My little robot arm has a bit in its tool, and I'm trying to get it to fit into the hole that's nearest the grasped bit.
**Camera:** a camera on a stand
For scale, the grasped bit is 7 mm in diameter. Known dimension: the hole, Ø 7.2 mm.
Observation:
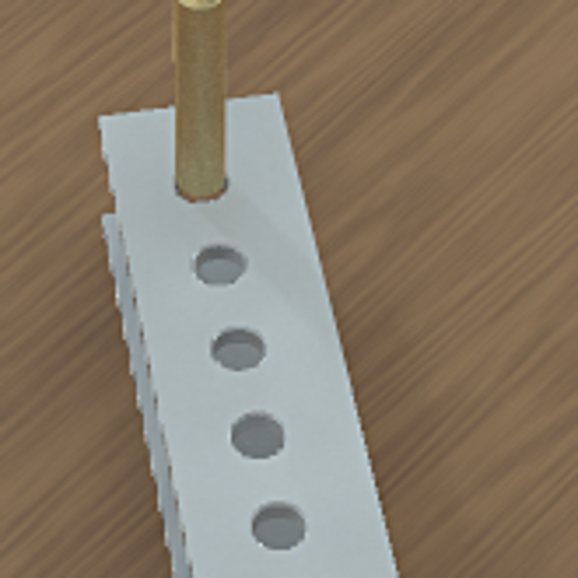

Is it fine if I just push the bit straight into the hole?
Yes. It's lined up and straight, so slide it straight in.
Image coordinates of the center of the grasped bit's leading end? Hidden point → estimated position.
[200, 181]
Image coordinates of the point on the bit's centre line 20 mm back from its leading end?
[200, 80]
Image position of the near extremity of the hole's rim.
[200, 201]
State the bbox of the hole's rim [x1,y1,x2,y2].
[175, 163, 226, 201]
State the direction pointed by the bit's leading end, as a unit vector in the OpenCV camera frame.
[0.02, 0.53, 0.85]
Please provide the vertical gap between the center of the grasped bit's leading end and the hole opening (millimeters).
0
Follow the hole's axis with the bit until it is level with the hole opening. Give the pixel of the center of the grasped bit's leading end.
[200, 182]
